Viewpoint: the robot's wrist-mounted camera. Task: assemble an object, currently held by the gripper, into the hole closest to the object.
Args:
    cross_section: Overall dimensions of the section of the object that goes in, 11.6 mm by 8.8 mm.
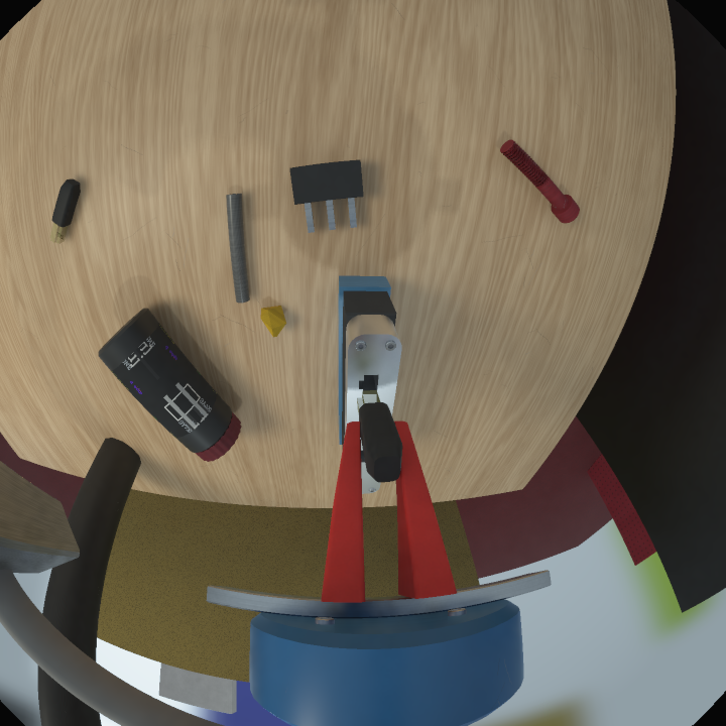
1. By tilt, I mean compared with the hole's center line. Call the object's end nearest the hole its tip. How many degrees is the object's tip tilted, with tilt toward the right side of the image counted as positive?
-3.2°
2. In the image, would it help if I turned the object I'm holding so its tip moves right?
Yes
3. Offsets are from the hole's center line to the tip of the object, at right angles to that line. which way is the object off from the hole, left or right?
left
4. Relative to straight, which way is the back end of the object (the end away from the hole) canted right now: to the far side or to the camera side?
Camera side
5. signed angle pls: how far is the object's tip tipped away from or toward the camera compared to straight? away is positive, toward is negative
+13.8°
